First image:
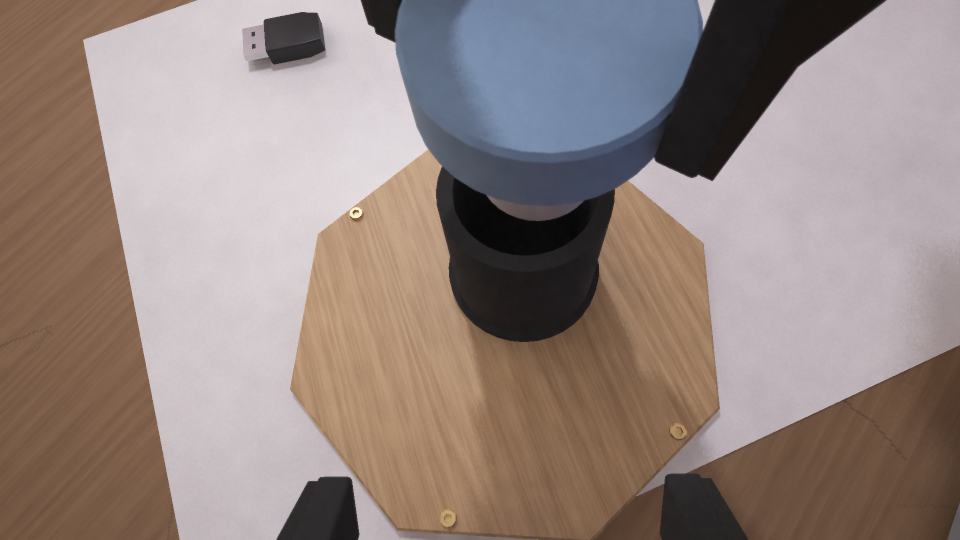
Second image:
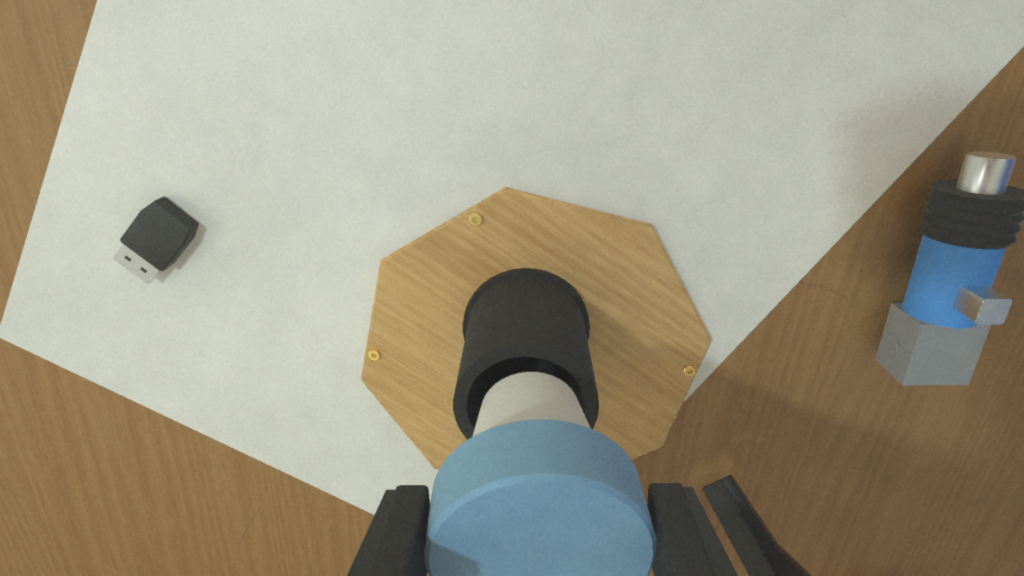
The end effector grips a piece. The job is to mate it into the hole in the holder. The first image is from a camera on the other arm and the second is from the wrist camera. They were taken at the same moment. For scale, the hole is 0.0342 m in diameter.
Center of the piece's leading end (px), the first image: (536, 166)
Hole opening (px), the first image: (524, 189)
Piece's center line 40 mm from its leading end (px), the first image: (545, 47)
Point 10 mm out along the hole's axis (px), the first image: (524, 166)
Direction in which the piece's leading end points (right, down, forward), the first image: [0.06, 0.32, 0.95]
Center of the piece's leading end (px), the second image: (529, 411)
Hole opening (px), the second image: (525, 407)
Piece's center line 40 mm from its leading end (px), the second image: (539, 536)
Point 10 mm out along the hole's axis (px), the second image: (525, 430)
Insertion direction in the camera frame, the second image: [0.02, -0.41, 0.91]
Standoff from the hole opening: 6.3 mm
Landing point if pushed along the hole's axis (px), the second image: (529, 398)
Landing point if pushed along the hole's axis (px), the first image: (536, 181)

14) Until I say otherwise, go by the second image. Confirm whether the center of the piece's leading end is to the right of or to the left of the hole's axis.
Right

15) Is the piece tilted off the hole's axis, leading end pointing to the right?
No

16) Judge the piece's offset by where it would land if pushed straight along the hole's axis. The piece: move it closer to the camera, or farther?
Farther

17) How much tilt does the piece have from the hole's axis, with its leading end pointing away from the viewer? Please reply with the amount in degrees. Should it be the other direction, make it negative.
-4

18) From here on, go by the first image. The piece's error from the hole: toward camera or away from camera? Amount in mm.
Away from camera, 2.4 mm.
